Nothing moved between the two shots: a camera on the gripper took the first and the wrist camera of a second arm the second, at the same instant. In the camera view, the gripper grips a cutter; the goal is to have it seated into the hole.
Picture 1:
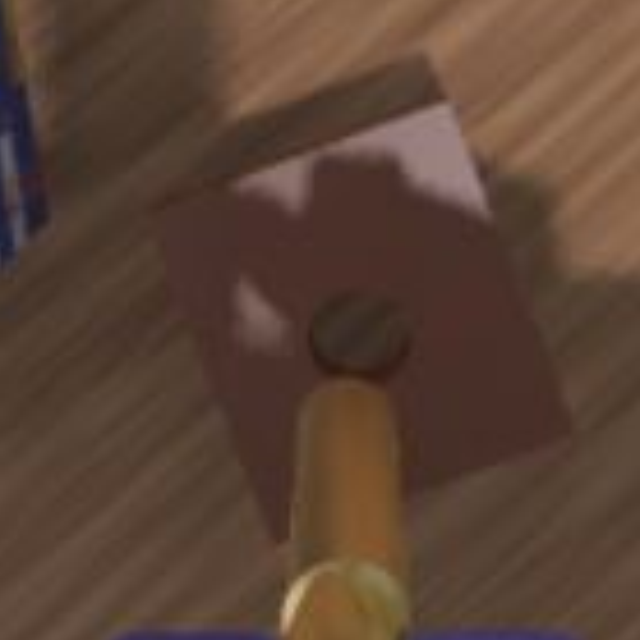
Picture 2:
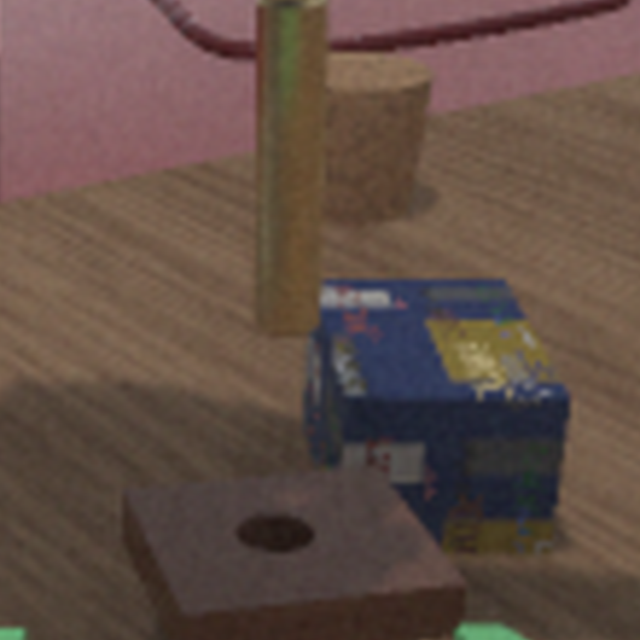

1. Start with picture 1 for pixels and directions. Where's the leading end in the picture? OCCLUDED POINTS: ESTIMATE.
[347, 421]

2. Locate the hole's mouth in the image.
[358, 339]

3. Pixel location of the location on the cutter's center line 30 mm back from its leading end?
[346, 588]

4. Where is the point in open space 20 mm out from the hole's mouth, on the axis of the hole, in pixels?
[354, 402]

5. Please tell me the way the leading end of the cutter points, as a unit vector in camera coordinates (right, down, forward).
[0.00, -0.07, 1.00]

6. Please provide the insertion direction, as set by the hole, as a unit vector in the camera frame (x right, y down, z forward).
[0.02, -0.03, 1.00]

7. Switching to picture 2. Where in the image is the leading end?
[287, 326]

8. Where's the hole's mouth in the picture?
[275, 532]

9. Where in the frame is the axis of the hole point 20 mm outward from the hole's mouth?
[284, 369]

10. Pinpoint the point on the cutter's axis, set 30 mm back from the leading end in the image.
[292, 45]

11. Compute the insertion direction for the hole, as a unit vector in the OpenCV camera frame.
[0.00, 0.89, 0.45]

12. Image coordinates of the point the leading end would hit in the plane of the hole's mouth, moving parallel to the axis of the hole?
[275, 531]

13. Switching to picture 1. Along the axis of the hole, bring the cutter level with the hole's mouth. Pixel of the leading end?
[353, 340]

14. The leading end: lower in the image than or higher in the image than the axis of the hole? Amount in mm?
0 mm

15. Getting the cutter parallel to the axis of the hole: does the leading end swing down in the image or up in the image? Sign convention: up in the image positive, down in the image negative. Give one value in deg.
-2

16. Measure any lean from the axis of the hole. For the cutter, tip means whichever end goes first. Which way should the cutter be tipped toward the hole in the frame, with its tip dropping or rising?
dropping

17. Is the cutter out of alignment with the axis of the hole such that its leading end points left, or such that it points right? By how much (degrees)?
Left, 1°

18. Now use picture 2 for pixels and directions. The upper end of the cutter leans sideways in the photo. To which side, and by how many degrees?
Left, 2°
